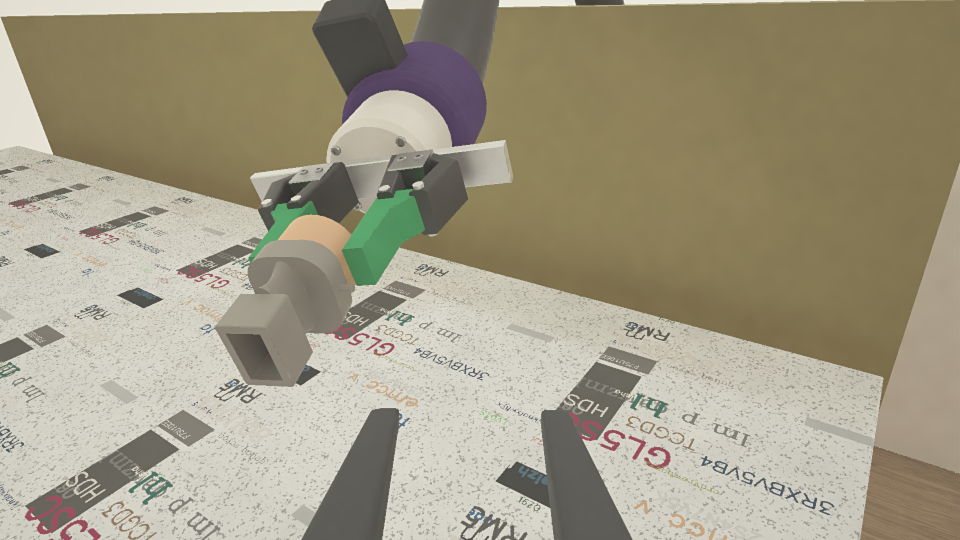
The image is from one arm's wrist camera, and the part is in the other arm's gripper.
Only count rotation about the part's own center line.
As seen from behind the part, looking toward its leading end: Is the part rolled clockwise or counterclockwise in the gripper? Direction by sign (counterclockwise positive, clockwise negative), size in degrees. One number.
4
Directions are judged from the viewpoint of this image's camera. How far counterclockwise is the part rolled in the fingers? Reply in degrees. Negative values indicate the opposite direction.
-4
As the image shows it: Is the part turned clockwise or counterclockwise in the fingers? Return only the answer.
clockwise
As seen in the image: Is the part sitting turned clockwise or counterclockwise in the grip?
clockwise
